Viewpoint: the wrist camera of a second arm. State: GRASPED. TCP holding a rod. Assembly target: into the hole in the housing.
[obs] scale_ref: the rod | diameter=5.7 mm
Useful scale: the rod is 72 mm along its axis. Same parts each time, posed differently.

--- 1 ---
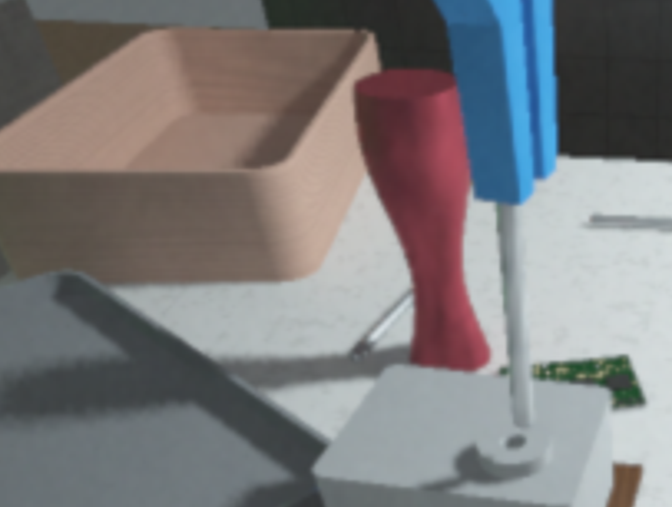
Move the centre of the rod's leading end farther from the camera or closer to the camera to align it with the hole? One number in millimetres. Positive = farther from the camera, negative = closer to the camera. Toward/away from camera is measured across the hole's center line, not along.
4.3

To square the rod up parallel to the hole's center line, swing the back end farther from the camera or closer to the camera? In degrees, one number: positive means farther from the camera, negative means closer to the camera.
2

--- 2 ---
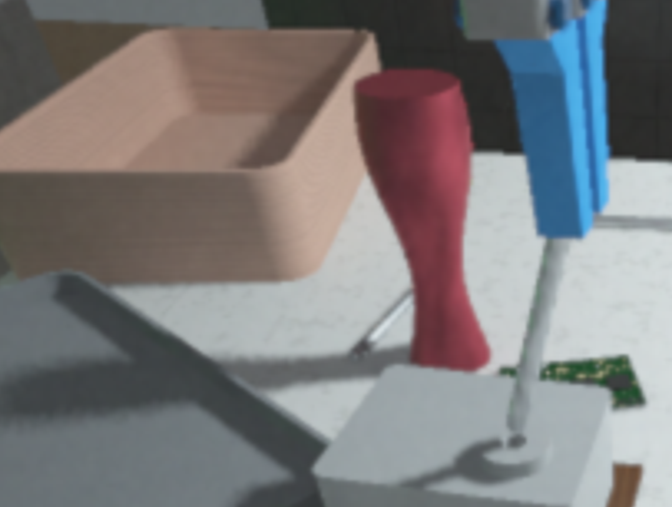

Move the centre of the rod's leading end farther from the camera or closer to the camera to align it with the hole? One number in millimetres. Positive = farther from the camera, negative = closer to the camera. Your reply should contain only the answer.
-1.3

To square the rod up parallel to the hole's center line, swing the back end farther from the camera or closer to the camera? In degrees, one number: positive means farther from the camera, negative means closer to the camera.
8

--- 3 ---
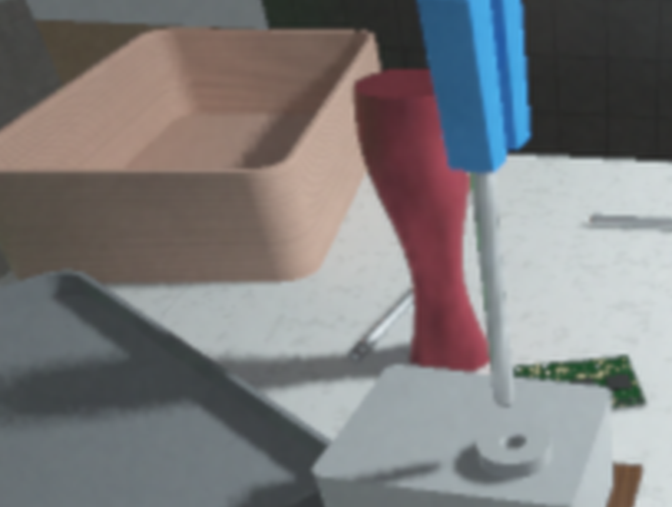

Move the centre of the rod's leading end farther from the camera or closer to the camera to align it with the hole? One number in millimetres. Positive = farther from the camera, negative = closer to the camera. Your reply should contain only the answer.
-3.4

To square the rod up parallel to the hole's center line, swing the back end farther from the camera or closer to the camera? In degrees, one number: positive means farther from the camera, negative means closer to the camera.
-2

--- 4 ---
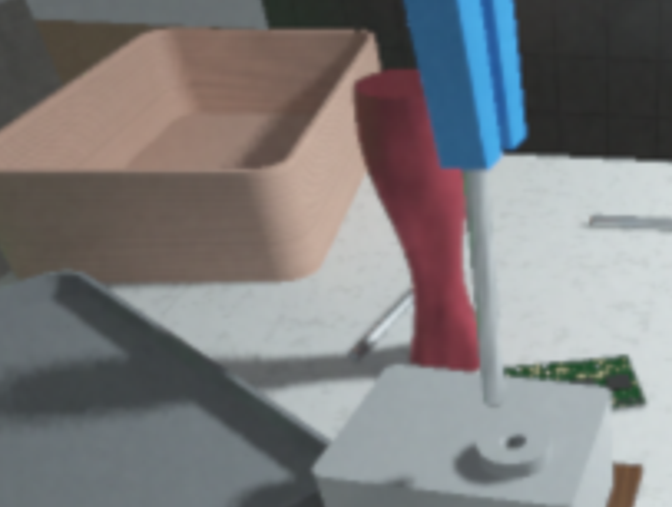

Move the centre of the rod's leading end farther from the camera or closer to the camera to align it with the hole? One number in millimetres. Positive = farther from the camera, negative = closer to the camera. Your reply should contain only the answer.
1.2

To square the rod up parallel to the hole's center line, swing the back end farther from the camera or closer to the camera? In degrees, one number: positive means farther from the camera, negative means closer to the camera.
2
